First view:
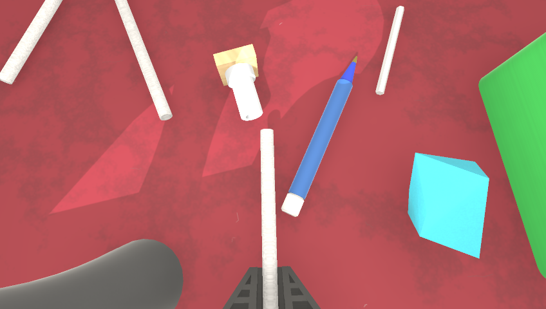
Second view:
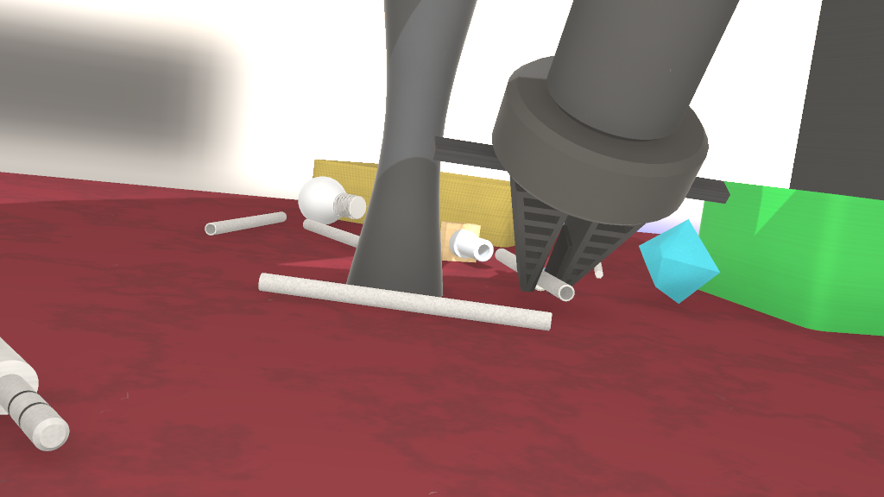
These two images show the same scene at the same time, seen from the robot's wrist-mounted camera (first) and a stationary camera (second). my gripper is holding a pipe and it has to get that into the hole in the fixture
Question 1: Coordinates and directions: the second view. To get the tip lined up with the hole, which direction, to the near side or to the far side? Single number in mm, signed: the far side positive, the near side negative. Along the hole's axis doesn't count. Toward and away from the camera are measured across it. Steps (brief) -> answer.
The second view: tip at [501, 254], hole at [483, 250]
The first view: tip at [266, 130], hole at [252, 115]
Let g be the gap along the axis, d the offset away from the second view's camera, and s the offset downward in the second view
s ≈ -1.1 mm
In the second view it looks 10.0 mm out along the axis: 0.49 g + 0.87 d = 10.0
In the first view it looks 10.3 mm out along the axis: 0.92 g + 0.1 d + 0.37 s = 10.3
Solving: g = 11.1 mm, d = 5.3 mm
Final answer: -5.3
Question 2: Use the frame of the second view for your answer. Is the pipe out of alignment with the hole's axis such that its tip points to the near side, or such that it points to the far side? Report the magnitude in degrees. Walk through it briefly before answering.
If it were straight, the pipe would be seen about 30° from end-on
It's seen about 16° from end-on
Its rear end leans 30 - 16 = 14° to the near side, so its tip points to the far side
Final answer: far side, 14°
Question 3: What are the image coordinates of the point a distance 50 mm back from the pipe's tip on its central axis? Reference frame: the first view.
[268, 223]
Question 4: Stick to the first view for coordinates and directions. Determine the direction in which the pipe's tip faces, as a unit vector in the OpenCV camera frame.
[-0.03, -0.96, 0.26]
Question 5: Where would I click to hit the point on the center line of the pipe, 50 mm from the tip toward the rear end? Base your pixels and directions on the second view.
[524, 268]
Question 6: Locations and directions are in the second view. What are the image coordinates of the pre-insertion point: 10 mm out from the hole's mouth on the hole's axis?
[492, 253]
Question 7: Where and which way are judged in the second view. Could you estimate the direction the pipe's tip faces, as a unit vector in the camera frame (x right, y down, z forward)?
[-0.17, -0.13, 0.98]
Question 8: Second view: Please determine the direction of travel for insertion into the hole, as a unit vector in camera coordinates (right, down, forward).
[-0.42, -0.16, 0.90]
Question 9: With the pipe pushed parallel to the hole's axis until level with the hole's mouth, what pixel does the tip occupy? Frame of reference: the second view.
[492, 251]
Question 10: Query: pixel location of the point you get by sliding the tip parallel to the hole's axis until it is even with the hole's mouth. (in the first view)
[261, 113]
